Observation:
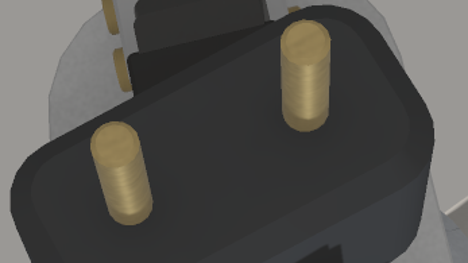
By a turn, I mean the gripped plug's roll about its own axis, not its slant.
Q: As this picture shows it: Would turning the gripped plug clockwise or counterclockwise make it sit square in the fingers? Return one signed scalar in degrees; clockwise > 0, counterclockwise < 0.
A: +17
